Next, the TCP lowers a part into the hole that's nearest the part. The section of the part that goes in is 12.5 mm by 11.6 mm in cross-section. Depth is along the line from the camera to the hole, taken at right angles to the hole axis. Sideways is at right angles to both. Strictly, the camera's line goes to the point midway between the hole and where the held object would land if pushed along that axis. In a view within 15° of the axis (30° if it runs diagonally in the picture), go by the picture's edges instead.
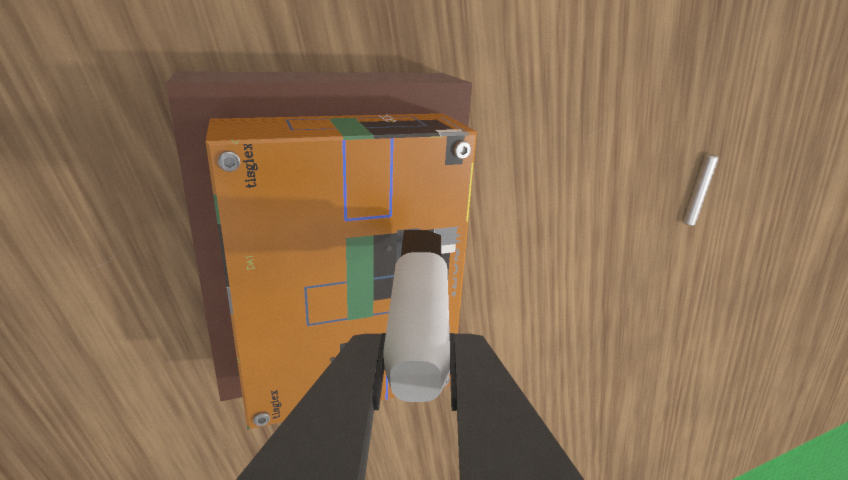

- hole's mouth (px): [413, 245]
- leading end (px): [422, 246]
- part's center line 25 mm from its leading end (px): [420, 293]
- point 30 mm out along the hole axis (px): [445, 288]
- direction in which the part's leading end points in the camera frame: [0.03, -0.49, 0.87]
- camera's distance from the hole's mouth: 16.8 cm
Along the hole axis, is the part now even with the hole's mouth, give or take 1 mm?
no
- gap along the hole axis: 13.6 mm
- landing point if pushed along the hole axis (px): [409, 229]
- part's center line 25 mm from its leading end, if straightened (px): [453, 286]
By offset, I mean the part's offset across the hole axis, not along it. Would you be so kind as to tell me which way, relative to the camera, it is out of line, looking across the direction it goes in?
Toward the camera
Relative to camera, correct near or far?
Far
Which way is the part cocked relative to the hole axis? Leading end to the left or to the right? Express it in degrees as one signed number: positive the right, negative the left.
20
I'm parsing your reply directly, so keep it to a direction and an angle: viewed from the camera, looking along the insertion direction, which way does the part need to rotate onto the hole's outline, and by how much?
clockwise 5°
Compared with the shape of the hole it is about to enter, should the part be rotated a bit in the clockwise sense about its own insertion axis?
Yes
